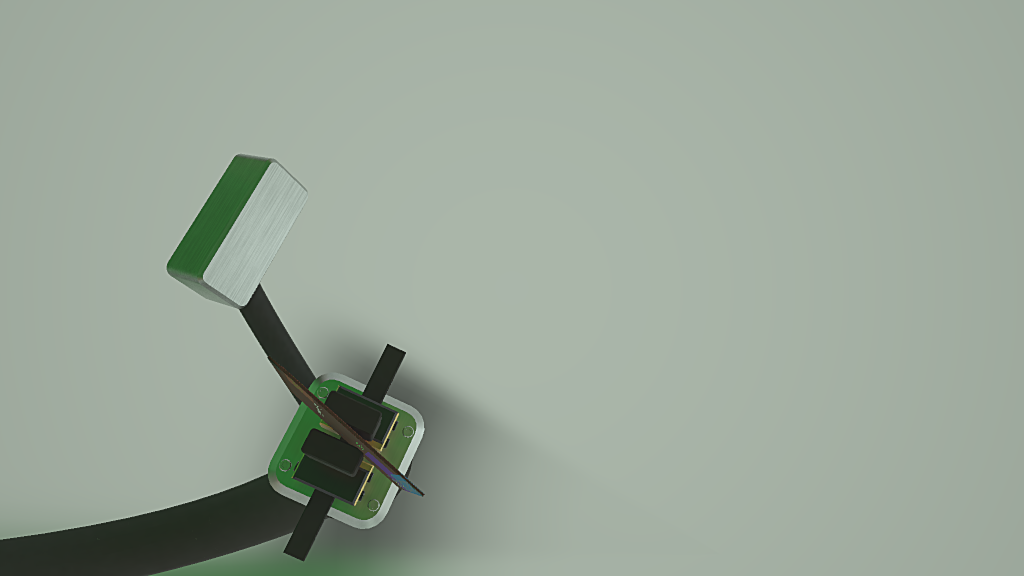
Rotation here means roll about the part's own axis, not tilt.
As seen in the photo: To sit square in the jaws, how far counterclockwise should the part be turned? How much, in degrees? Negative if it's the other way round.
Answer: 17
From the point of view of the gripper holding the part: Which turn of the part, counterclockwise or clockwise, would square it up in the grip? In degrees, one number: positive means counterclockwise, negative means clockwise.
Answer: -17
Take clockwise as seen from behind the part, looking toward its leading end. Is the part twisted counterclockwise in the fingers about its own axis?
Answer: yes
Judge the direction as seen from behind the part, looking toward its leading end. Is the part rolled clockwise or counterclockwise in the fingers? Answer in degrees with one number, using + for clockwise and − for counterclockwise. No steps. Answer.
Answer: -17
